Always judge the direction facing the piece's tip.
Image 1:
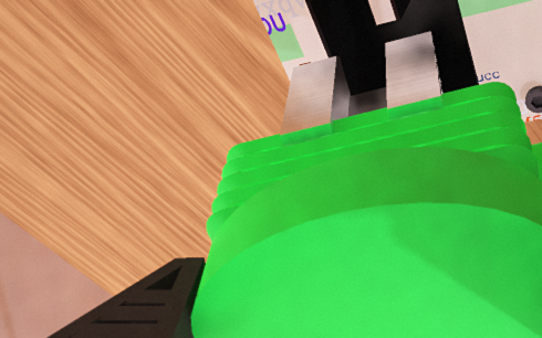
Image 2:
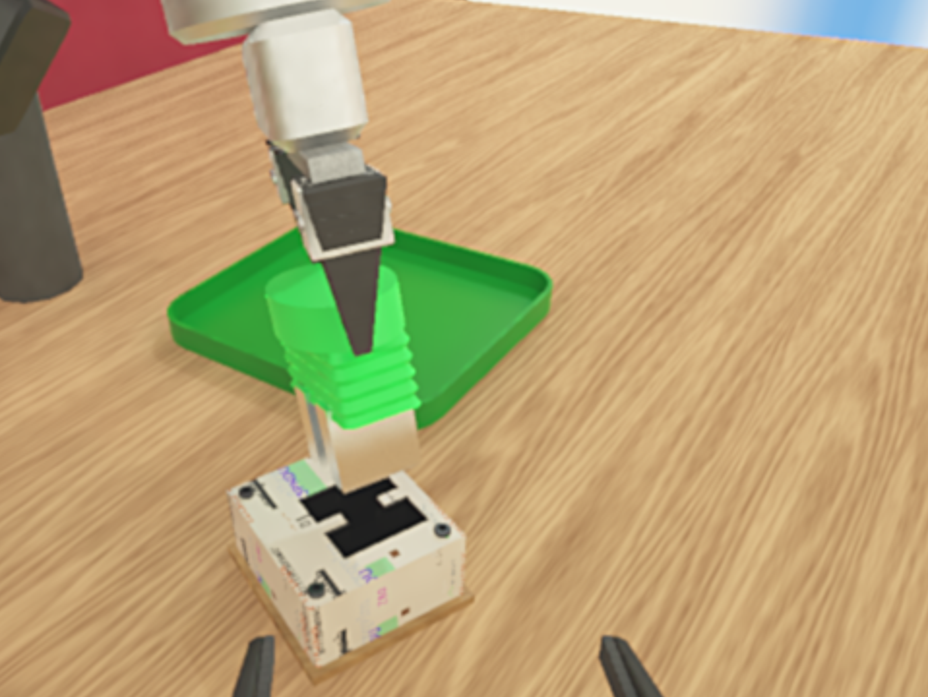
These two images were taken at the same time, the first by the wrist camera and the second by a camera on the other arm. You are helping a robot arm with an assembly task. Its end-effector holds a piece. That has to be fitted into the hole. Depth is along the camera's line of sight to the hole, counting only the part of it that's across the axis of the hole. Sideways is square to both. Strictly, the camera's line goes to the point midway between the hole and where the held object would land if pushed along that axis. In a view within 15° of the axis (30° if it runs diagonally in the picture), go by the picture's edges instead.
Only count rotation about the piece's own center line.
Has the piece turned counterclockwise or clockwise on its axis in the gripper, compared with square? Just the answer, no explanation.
Clockwise
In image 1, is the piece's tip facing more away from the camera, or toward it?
Away
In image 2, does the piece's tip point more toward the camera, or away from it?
Away
